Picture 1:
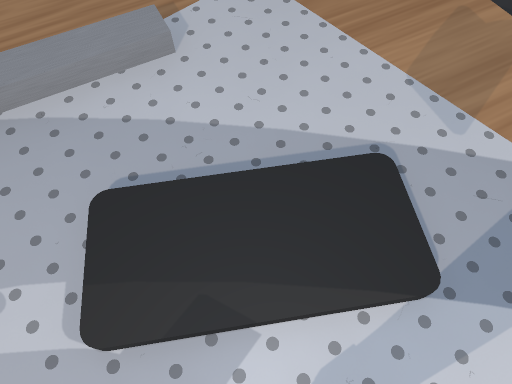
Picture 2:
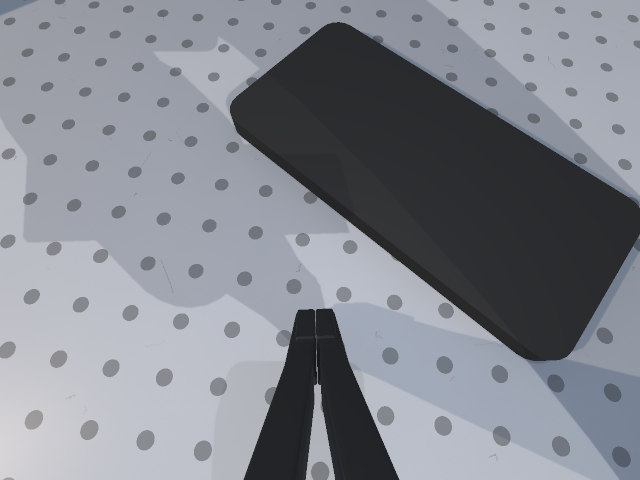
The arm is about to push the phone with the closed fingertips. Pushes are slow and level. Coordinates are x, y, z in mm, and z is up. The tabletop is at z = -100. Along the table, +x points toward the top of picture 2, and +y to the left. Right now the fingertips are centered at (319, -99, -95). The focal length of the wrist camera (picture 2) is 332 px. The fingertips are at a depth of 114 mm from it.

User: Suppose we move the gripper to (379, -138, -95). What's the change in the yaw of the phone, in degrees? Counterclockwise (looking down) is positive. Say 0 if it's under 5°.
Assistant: 0

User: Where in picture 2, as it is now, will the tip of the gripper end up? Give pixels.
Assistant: (411, 178)

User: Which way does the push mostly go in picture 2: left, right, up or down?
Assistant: up

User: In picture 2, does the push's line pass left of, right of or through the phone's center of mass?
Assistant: Through it

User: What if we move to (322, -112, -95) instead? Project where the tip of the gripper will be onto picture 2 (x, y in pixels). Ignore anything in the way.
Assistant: (352, 321)

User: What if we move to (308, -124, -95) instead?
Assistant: (391, 363)

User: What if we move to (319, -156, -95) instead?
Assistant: (480, 330)
